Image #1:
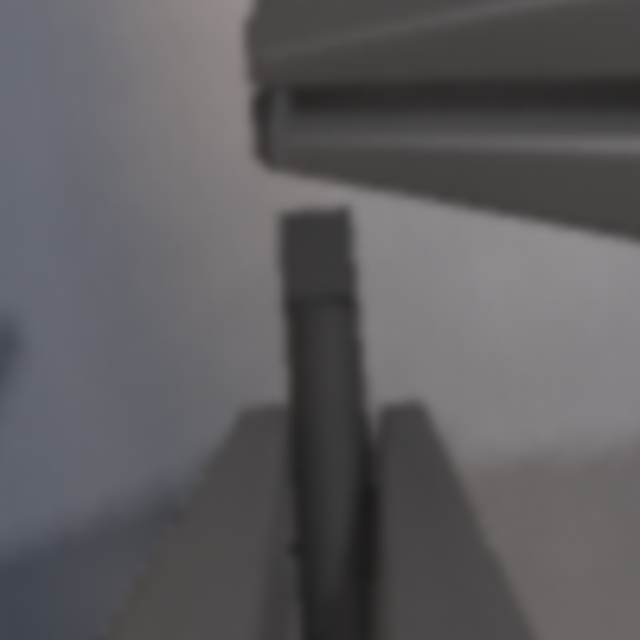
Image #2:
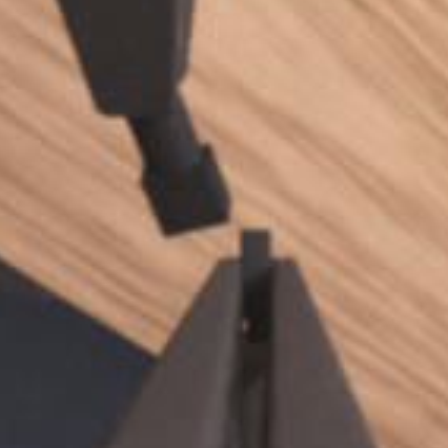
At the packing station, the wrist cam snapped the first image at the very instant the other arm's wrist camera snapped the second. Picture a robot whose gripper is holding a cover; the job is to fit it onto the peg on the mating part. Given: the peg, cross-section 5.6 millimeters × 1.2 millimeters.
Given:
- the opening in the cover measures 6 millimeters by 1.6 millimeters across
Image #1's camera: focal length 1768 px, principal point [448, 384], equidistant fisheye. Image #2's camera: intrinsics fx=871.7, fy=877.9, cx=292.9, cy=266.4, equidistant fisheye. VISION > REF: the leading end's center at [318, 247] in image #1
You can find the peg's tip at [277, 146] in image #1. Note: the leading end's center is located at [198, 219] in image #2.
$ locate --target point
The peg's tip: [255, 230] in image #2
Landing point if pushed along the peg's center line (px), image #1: [319, 223]
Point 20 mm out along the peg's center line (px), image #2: [250, 122]
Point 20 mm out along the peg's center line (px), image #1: [262, 259]
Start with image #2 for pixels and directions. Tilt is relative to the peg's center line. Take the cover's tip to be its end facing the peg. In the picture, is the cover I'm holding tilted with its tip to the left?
No
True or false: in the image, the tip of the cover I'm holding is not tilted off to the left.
True
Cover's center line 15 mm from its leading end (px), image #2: [167, 143]
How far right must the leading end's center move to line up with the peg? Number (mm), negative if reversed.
9
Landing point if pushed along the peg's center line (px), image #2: [200, 241]
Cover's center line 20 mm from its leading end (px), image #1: [328, 408]
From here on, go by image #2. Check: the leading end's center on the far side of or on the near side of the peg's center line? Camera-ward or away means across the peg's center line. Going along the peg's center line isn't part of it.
Near side
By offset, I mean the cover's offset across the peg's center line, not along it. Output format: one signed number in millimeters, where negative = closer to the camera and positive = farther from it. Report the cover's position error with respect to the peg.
-3
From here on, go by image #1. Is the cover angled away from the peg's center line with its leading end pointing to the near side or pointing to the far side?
Near side
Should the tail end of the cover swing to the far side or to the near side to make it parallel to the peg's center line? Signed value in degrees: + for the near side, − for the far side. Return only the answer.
14
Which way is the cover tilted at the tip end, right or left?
Left
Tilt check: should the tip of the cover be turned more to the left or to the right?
right
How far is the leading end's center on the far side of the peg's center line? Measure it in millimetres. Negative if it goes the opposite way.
8
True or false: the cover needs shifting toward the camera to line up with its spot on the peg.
True
